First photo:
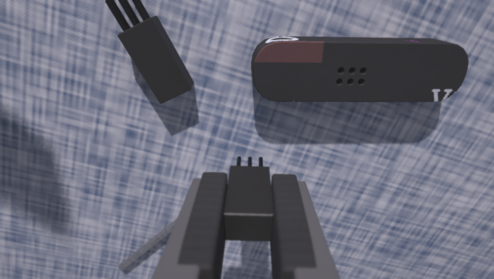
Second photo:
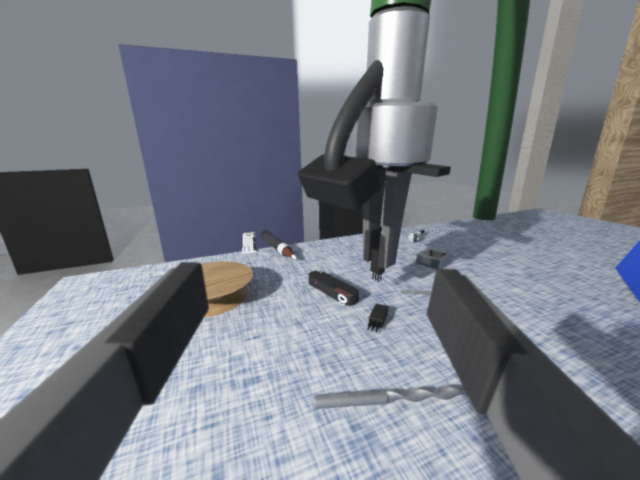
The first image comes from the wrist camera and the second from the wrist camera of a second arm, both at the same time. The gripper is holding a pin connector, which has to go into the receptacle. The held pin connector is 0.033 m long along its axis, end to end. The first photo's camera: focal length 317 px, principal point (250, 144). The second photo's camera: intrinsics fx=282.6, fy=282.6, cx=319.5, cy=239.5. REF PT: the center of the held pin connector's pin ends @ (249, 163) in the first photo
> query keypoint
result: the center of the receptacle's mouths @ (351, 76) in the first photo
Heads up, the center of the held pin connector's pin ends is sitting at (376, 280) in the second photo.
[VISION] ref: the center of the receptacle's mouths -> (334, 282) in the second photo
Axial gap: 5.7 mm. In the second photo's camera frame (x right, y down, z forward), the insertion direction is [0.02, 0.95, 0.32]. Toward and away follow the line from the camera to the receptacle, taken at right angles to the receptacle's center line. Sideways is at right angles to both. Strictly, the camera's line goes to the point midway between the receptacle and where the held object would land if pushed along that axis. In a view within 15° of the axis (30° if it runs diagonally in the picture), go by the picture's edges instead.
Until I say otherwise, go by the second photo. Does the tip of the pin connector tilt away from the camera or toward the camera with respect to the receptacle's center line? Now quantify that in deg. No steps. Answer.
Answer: Away, 3.8°
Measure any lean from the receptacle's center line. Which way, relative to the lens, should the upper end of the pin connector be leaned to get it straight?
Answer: Away from the lens
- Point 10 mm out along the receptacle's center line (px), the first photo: (363, 85)
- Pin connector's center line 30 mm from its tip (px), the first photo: (248, 220)
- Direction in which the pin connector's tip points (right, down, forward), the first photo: [0.01, -0.41, 0.91]
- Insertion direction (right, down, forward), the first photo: [-0.05, -0.44, 0.90]
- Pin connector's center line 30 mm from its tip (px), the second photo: (378, 252)
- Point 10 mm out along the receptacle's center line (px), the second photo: (334, 273)
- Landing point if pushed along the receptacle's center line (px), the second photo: (376, 285)
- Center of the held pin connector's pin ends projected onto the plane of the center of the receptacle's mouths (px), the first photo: (249, 155)
